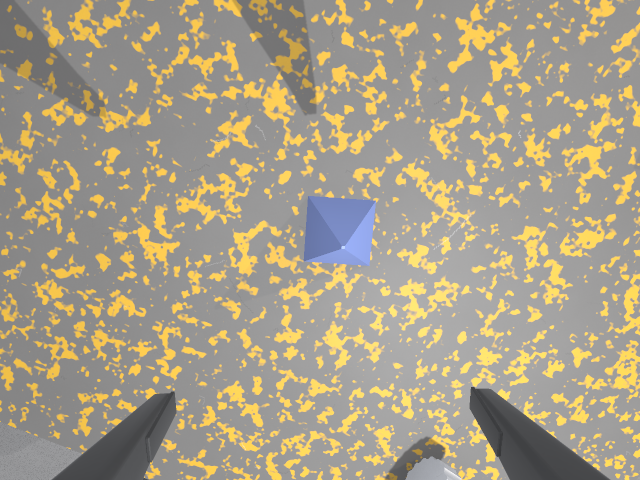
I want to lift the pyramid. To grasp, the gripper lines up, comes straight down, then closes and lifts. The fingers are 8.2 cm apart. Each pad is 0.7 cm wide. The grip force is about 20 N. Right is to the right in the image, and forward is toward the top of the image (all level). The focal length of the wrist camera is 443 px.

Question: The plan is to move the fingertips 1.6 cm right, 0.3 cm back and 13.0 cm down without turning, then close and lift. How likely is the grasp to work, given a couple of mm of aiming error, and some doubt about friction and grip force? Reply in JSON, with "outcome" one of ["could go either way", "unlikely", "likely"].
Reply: {"outcome": "unlikely"}

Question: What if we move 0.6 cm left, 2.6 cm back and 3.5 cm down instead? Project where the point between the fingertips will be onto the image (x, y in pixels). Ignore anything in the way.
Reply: (306, 408)

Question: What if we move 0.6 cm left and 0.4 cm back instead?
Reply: (303, 413)
